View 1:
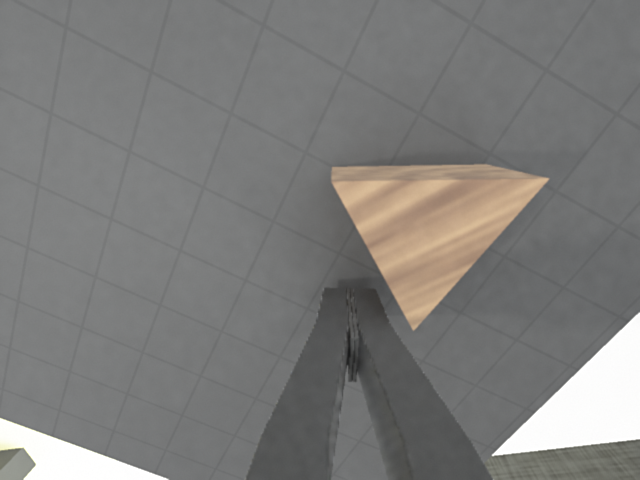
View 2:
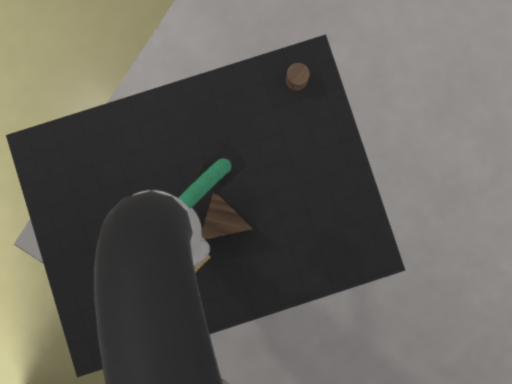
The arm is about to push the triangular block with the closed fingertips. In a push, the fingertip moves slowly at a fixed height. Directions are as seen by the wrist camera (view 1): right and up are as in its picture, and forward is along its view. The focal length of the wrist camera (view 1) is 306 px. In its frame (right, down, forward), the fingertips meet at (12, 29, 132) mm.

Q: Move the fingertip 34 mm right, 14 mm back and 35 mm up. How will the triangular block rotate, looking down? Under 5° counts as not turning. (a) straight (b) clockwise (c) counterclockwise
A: c
